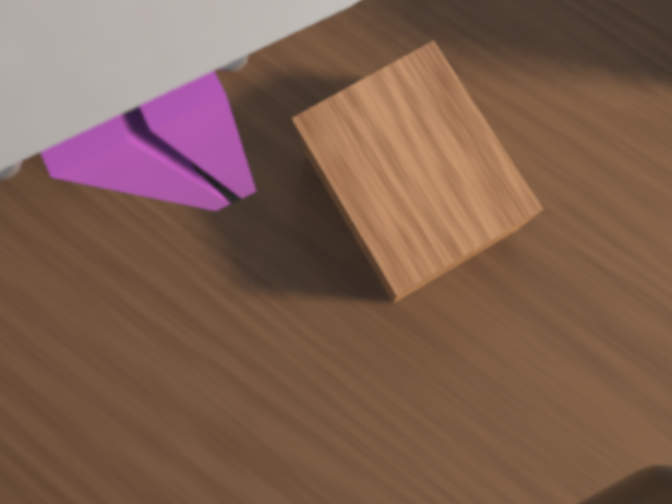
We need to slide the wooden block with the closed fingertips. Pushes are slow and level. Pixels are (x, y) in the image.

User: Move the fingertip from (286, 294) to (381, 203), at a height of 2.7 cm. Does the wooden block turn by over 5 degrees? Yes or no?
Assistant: No
